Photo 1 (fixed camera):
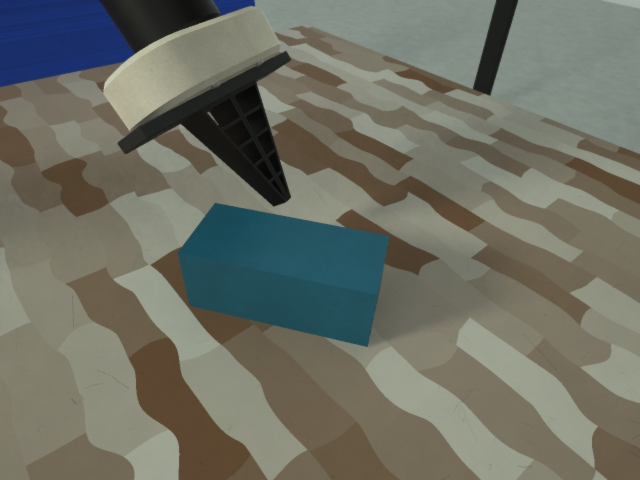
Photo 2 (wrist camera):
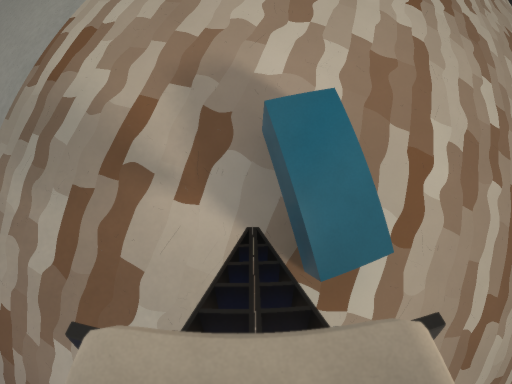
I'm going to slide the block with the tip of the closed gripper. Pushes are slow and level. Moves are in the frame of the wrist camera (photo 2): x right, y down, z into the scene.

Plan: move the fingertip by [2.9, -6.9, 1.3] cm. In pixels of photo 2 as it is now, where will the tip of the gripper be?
[306, 103]

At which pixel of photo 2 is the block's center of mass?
[322, 182]

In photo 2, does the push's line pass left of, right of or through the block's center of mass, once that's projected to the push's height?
Left of it

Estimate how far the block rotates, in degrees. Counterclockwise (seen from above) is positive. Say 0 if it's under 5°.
-25

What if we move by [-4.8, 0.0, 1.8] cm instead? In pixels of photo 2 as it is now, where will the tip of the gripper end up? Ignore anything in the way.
[169, 228]

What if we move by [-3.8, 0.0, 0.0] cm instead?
[174, 234]

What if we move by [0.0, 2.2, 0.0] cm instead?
[253, 279]

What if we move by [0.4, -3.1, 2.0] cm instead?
[260, 173]
